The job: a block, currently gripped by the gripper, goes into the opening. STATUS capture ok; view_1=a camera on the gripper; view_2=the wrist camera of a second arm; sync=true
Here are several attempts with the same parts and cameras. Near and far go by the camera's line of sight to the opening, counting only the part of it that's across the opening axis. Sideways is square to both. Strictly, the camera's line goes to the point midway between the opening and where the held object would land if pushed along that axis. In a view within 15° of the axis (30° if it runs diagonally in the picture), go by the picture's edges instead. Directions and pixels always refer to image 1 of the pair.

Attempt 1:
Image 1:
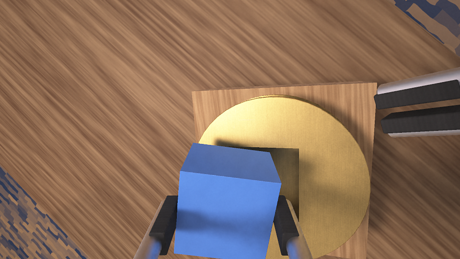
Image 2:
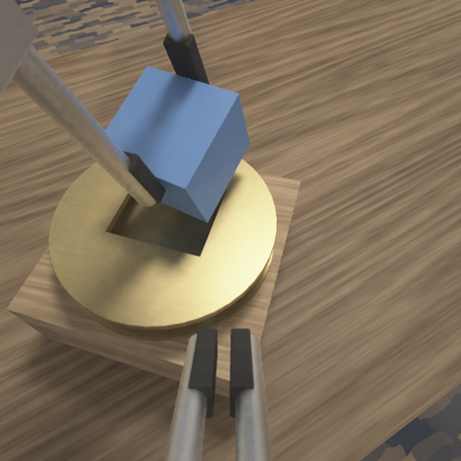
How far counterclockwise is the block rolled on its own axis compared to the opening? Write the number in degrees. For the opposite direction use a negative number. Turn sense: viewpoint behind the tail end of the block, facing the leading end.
-12
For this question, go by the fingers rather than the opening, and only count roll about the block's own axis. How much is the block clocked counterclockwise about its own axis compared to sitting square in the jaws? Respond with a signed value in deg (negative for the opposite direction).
-8
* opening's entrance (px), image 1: (259, 183)
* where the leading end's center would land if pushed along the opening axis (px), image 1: (231, 175)
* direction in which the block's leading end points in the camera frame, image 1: [0.01, -0.29, 0.96]

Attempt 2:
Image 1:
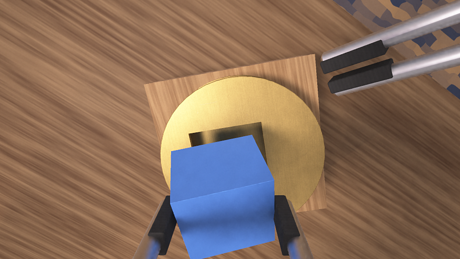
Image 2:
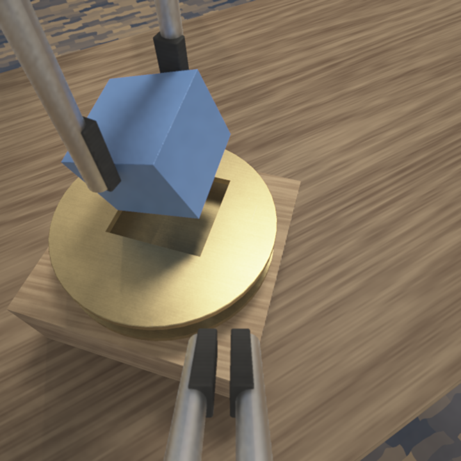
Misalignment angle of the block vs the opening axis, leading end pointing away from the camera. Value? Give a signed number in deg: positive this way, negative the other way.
-16
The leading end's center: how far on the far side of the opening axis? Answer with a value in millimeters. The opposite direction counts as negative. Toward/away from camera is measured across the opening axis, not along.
2
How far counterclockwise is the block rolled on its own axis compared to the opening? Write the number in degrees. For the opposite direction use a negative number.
-2
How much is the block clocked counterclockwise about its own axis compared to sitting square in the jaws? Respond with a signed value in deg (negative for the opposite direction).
6
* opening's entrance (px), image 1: (230, 161)
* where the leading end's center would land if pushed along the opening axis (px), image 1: (219, 162)
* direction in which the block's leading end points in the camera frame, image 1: [-0.19, -0.52, 0.83]

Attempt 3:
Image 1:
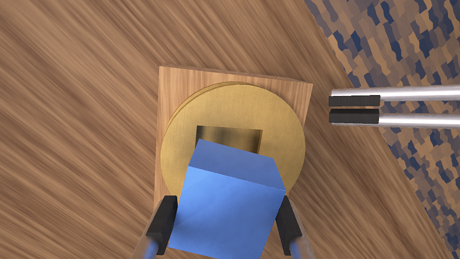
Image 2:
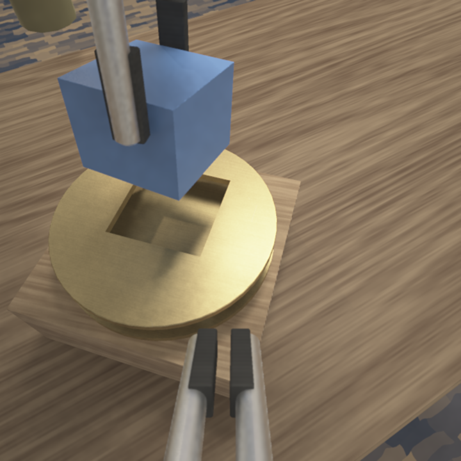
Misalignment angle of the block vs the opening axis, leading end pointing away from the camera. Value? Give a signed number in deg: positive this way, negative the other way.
5
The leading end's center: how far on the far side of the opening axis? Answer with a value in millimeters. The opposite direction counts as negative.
0
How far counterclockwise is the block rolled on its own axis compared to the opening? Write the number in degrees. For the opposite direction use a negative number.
-8
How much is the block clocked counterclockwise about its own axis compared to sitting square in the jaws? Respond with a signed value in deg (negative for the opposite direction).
-16
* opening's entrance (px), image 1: (226, 158)
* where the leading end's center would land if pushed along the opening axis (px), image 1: (219, 161)
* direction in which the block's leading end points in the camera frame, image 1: [0.01, -0.29, 0.96]

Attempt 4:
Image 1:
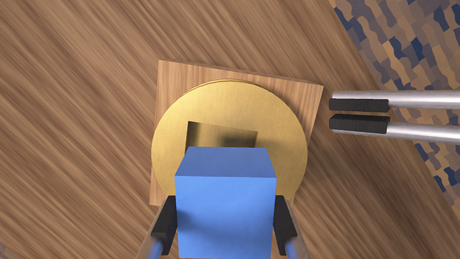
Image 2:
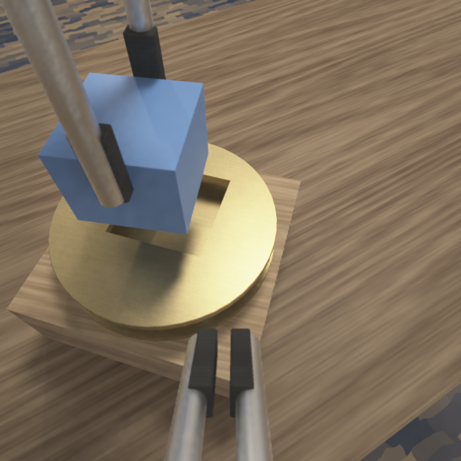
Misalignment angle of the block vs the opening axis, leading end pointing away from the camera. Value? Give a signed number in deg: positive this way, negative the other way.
0
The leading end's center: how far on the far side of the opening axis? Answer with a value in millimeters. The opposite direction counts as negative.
6
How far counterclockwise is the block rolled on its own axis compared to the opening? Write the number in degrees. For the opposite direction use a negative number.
8
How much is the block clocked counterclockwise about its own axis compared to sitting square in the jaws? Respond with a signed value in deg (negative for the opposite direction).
-1
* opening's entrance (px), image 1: (218, 158)
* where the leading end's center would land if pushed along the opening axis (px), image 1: (227, 166)
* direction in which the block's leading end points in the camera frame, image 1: [0.01, -0.29, 0.96]
